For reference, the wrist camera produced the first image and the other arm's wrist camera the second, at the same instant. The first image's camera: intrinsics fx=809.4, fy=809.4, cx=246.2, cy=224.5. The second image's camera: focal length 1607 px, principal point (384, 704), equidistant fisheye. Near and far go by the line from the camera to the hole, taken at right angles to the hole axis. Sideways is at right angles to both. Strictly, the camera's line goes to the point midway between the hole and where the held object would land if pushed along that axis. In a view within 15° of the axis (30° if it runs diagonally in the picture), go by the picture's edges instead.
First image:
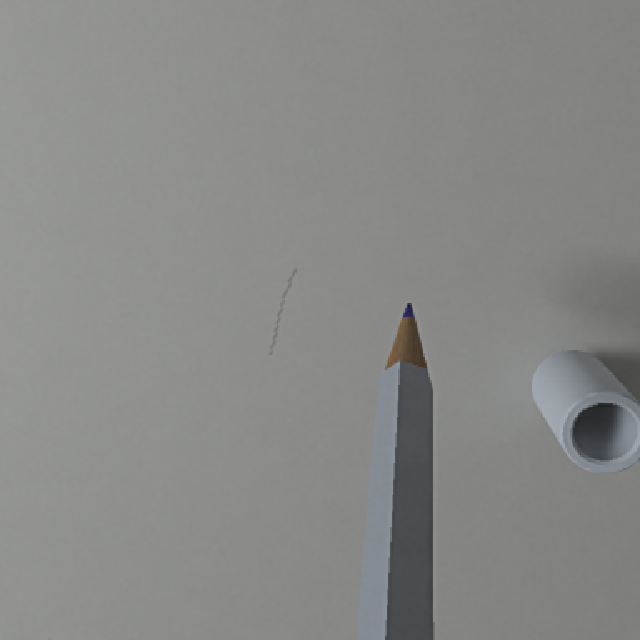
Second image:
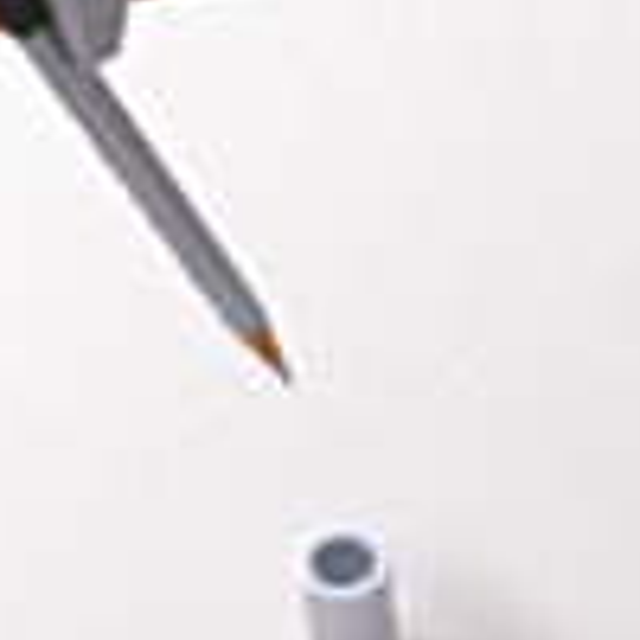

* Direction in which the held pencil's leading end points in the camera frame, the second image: [0.34, 0.39, 0.86]
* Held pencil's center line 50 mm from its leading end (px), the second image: (178, 225)
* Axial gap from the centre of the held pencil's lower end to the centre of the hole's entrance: 1.2 mm
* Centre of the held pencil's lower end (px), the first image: (409, 305)
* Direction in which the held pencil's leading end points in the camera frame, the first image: [0.19, -0.49, 0.85]
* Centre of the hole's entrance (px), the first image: (606, 433)
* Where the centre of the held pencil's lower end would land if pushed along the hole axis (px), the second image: (293, 390)
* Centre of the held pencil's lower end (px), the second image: (292, 385)
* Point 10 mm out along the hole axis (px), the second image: (339, 521)
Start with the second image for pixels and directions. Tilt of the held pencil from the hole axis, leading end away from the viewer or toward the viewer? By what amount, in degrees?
Away, 9°
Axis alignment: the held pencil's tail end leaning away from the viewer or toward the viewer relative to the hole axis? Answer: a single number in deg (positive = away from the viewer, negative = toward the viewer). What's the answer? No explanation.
-9
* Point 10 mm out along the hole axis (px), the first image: (624, 457)
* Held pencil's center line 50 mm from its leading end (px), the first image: (400, 516)
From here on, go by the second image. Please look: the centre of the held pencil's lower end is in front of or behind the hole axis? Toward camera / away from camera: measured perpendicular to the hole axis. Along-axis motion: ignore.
Behind
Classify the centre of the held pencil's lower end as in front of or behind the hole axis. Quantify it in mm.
Behind, 44.4 mm
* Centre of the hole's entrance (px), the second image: (343, 560)
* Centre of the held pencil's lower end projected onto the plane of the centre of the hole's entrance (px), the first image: (408, 303)
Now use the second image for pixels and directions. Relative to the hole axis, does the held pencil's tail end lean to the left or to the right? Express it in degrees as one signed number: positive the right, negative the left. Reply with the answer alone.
-18
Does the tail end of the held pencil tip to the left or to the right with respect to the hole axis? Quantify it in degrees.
Left, 18°
